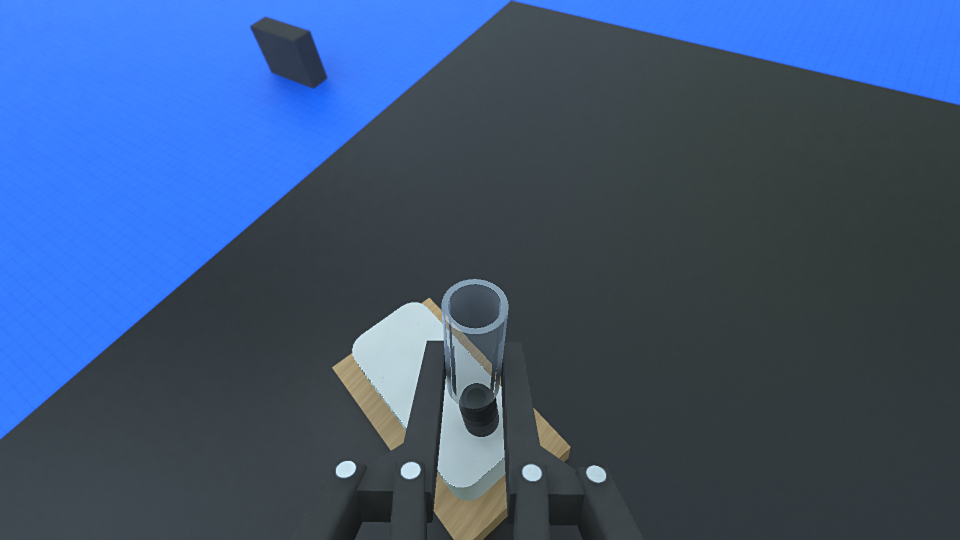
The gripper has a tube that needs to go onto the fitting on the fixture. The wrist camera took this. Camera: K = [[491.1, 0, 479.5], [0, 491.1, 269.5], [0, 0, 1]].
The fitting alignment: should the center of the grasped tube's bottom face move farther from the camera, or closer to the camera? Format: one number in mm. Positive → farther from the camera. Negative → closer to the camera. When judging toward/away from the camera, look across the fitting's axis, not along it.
0

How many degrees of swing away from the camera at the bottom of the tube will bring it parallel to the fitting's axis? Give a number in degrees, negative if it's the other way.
2

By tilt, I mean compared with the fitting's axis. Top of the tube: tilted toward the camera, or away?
Away

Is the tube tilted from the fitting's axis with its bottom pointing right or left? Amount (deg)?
Left, 7°

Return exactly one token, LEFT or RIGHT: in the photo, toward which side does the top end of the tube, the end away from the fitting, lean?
RIGHT
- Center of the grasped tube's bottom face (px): (473, 384)
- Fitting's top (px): (476, 397)
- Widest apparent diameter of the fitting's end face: 30 px
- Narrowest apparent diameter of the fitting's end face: 29 px
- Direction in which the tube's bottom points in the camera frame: [-0.02, 0.63, 0.77]
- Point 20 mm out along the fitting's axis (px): (470, 374)
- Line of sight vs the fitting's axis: 22°

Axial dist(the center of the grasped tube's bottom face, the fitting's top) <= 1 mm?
No
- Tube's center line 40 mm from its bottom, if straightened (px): (459, 327)
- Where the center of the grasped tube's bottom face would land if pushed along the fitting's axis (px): (476, 396)
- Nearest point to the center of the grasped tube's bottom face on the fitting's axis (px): (473, 384)
